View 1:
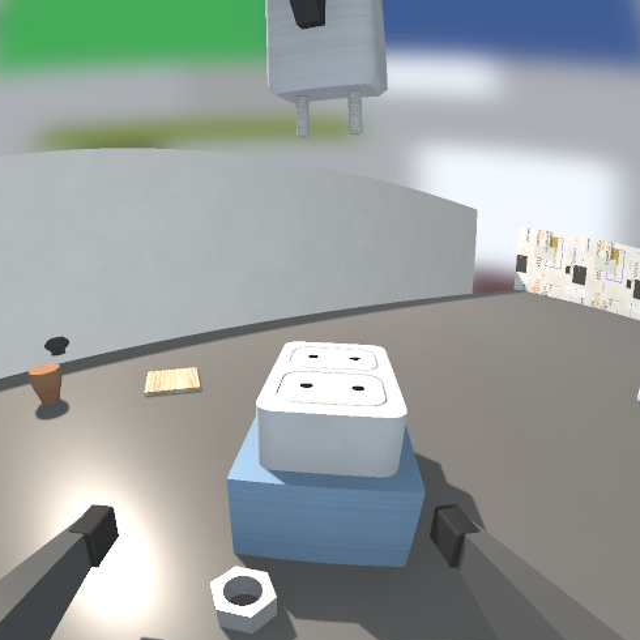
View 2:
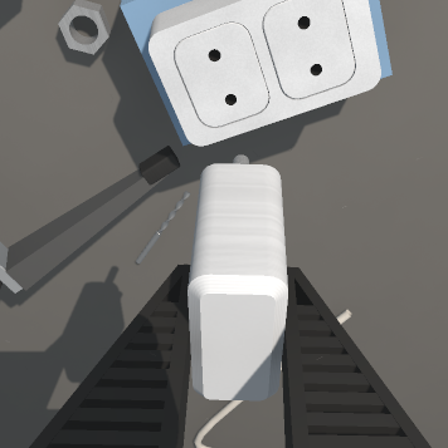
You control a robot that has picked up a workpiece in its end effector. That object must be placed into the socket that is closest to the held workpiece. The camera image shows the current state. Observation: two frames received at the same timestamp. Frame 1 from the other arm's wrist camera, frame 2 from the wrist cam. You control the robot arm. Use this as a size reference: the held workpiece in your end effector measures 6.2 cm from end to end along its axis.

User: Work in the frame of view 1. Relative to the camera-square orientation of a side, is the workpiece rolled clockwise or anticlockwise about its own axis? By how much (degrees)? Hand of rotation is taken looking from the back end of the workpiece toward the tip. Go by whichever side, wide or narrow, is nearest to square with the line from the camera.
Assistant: clockwise, 21°
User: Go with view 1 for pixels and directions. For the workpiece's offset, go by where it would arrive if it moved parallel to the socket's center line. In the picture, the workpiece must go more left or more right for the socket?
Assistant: More right
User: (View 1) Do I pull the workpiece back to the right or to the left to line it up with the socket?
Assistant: right
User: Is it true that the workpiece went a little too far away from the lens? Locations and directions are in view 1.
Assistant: Yes
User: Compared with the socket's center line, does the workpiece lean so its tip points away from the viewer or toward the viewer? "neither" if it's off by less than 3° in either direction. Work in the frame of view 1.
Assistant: away
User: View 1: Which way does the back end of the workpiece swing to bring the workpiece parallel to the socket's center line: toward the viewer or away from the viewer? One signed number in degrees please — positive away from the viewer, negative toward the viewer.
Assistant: 4
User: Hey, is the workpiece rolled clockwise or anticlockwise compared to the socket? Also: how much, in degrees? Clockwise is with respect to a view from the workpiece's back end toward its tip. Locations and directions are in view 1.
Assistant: clockwise, 20°
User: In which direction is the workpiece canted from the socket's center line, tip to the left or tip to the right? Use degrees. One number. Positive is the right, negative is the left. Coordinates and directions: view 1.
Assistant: 0
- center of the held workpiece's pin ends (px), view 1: [328, 135]
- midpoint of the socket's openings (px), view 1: [332, 386]
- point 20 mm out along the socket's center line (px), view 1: [334, 333]
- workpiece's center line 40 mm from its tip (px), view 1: [325, 34]
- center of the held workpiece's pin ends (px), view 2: [240, 190]
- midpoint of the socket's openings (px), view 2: [222, 78]
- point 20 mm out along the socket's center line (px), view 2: [224, 99]
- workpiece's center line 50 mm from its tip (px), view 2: [237, 312]
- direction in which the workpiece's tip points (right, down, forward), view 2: [0.00, -0.69, 0.73]
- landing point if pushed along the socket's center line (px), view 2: [227, 68]
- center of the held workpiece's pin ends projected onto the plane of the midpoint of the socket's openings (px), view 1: [324, 383]
